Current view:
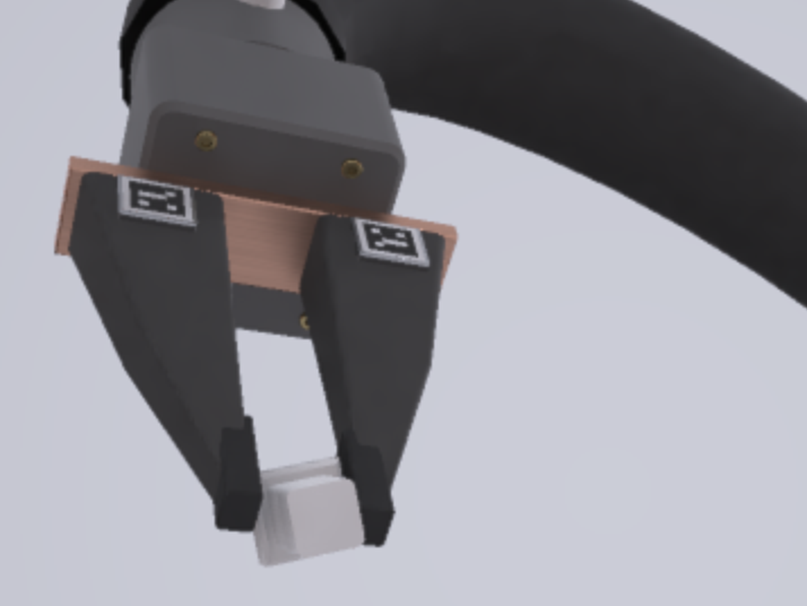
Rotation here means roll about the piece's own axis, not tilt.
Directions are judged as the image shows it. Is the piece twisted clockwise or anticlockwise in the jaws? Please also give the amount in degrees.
18° anticlockwise
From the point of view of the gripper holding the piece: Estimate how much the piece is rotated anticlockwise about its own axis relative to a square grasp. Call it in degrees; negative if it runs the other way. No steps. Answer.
-18
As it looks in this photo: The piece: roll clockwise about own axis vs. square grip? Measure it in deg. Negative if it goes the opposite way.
-18
